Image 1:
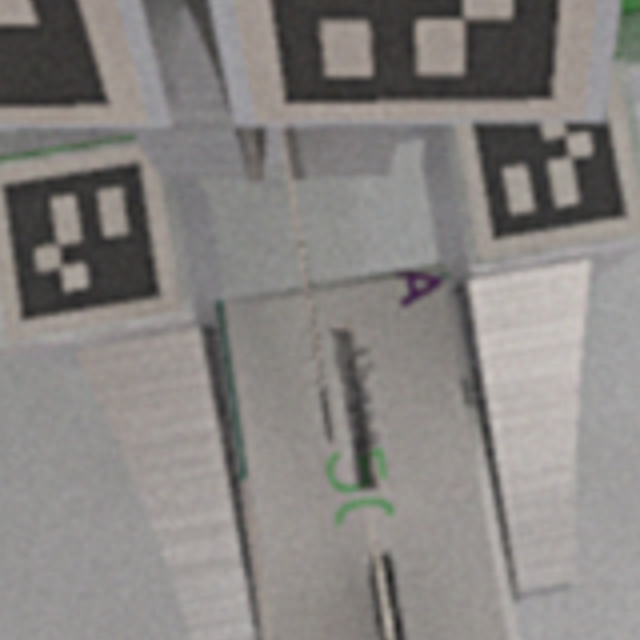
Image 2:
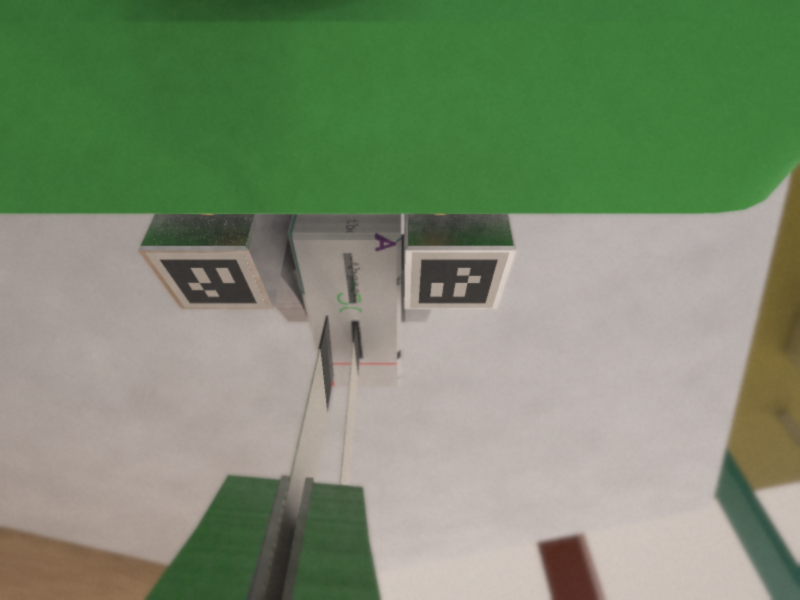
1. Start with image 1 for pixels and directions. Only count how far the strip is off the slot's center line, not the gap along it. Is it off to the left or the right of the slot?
left
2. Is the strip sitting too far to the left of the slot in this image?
Yes
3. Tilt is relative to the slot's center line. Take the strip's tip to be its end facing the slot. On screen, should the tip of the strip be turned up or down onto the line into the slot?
up
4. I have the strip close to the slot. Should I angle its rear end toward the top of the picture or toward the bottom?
Bottom
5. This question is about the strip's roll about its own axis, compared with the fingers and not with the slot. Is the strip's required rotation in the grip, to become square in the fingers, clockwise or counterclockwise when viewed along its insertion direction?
Clockwise
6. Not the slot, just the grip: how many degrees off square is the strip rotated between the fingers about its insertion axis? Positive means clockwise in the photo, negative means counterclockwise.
-9°
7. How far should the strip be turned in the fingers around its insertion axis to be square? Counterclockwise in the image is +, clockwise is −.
-9°
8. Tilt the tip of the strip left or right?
Left
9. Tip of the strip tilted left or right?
Right
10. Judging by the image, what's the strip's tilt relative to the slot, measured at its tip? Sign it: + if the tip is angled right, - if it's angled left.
2°
